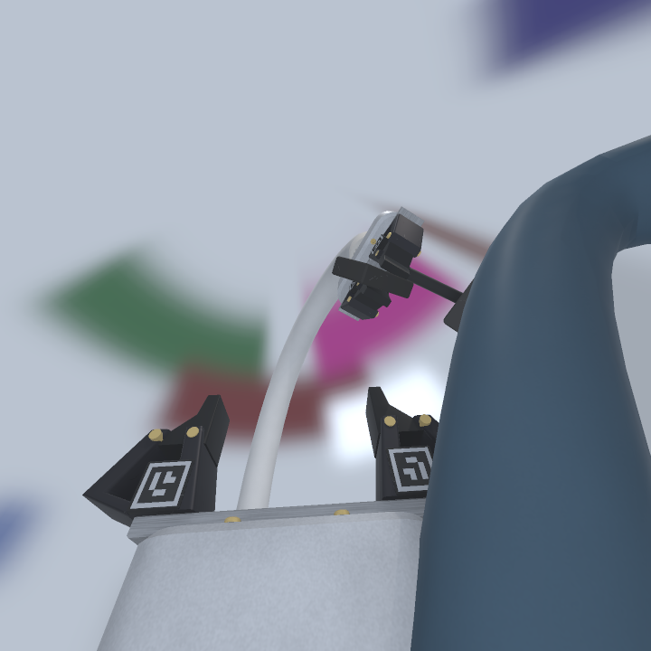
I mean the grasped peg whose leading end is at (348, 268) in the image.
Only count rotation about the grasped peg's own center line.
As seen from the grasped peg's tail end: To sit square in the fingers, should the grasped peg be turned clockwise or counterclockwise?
Counterclockwise

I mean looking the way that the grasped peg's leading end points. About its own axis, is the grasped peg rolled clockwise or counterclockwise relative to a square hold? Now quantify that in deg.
Clockwise, 18°

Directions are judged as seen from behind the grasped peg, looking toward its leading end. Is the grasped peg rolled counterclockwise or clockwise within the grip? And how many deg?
Clockwise, 18°
